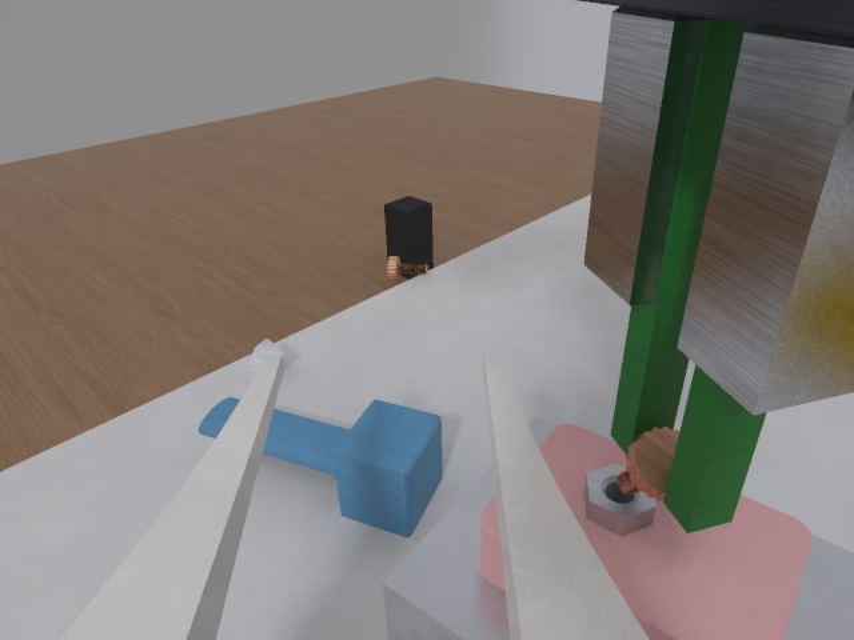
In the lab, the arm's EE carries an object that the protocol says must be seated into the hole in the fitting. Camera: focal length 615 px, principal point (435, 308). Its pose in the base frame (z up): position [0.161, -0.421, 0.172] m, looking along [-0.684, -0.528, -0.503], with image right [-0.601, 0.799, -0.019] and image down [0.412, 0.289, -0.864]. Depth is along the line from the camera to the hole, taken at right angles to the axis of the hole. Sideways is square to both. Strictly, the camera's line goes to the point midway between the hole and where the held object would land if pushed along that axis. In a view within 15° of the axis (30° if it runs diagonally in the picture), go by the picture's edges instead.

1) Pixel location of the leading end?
(628, 482)
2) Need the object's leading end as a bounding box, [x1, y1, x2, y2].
[616, 470, 640, 495]
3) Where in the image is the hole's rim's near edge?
(618, 499)
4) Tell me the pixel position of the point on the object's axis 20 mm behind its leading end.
(663, 463)
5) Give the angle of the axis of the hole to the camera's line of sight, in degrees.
45.3 deg
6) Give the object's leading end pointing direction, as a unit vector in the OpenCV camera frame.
[-0.08, 0.45, 0.89]
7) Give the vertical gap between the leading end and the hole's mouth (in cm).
0.27 cm
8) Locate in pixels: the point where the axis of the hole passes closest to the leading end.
(621, 481)
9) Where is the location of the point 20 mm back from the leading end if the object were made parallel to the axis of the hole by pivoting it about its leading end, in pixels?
(640, 417)
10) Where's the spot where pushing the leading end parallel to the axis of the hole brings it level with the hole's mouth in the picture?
(626, 490)
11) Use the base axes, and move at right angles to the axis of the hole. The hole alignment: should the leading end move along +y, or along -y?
-y
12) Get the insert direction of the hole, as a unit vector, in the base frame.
[0.00, 0.00, -1.00]
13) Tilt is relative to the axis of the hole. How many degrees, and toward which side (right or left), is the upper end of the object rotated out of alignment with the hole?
17.3° to the right
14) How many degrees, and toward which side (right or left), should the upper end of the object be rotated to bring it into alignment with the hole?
17.3° to the left
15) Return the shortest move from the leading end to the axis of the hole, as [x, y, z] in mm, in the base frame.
[0.5, -1.4, 0.0]
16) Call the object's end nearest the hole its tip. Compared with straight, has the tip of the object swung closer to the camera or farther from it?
farther
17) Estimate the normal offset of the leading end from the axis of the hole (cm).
0.15 cm
